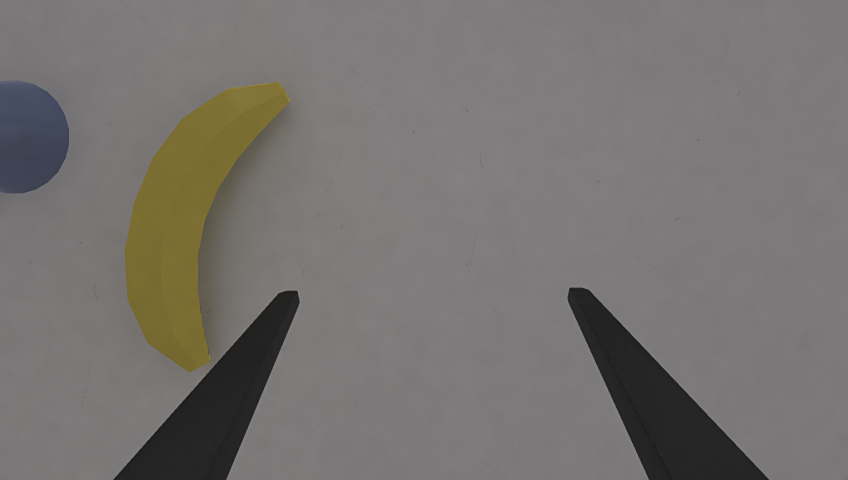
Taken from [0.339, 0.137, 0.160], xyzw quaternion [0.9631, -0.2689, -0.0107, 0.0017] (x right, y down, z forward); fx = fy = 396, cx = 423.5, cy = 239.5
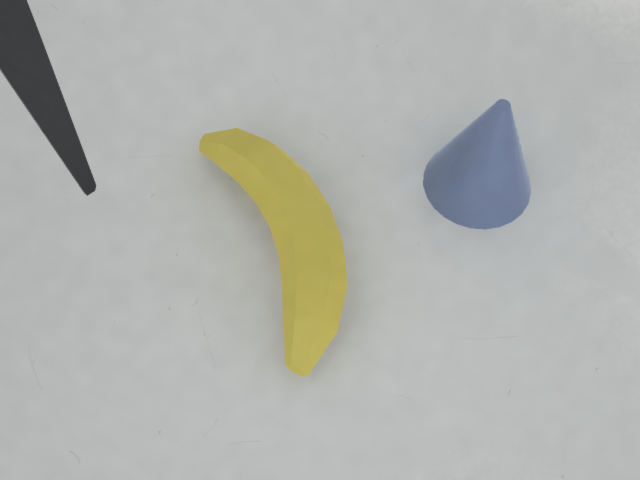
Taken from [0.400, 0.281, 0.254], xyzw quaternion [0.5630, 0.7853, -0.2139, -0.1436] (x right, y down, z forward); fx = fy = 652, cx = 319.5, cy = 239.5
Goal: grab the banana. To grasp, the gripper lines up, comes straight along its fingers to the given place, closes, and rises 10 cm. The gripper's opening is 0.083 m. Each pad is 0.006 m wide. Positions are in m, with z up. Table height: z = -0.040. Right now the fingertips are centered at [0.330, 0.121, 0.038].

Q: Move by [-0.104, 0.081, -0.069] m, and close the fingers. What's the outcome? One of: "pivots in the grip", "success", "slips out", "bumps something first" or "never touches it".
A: success

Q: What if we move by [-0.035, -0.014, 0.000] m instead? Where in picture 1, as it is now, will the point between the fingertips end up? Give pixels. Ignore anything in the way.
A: [357, 392]

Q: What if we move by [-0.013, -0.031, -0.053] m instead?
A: [443, 353]

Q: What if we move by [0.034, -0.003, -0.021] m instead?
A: [519, 244]

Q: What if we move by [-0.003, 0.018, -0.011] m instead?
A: [395, 248]

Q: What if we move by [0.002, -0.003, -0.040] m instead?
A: [440, 284]

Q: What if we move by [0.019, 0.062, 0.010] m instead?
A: [376, 77]

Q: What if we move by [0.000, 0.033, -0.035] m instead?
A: [389, 210]
